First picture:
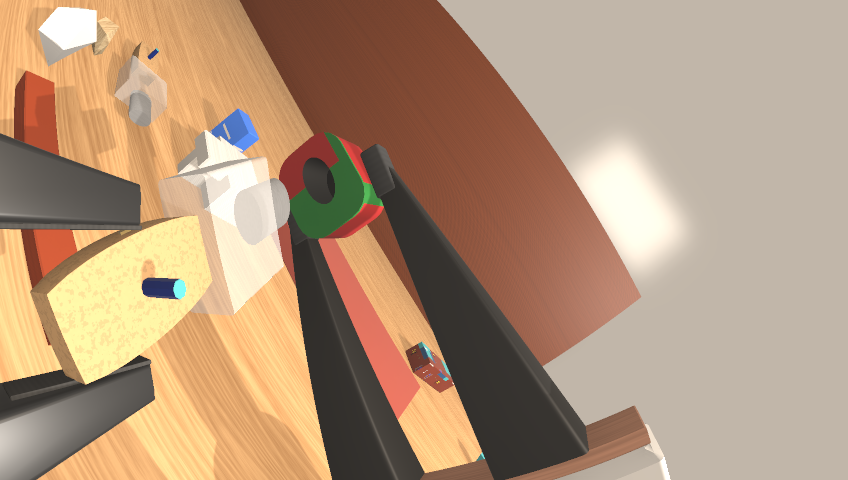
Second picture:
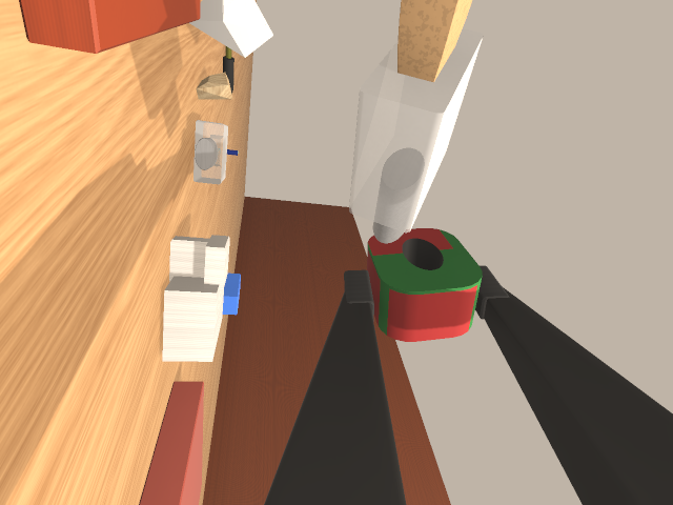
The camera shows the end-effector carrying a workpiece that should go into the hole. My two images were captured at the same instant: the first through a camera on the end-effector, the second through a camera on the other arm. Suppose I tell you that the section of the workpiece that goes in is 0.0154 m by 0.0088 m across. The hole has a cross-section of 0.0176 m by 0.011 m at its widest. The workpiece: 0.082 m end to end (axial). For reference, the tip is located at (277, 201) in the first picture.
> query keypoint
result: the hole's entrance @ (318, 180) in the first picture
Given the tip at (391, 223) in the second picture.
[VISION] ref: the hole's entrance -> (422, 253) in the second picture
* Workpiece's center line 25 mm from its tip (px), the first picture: (236, 224)
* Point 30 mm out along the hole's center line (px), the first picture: (258, 166)
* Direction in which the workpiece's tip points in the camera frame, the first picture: [0.09, -0.31, 0.95]
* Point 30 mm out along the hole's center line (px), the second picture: (433, 151)
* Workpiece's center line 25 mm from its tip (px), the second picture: (408, 145)
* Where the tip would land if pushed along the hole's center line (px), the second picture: (389, 261)
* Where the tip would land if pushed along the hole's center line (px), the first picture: (299, 204)
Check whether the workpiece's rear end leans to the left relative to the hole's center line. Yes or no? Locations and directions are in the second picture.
No
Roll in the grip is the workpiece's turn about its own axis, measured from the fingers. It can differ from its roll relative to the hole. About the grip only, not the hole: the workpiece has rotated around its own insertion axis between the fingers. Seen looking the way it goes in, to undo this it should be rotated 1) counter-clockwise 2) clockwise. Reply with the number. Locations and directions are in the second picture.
2
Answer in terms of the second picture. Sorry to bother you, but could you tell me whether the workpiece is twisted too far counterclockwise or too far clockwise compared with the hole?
Clockwise
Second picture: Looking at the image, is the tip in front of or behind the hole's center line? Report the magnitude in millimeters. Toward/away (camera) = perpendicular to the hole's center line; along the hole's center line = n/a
In front, 5.8 mm
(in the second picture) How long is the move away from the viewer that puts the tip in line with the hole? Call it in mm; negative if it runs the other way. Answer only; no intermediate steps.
+5.8
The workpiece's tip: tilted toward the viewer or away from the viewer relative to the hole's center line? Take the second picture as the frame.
Away
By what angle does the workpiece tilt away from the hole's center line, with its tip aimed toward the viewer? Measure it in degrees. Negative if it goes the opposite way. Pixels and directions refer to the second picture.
-20
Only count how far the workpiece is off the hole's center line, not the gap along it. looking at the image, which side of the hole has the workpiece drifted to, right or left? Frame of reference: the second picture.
left
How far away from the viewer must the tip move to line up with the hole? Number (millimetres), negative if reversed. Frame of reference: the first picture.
-5.9
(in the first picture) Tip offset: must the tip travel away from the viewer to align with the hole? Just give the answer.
No
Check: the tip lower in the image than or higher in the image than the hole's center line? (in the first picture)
Lower
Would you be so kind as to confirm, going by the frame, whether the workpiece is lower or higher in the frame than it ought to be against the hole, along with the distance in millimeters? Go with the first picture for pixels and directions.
Lower, 9.0 mm
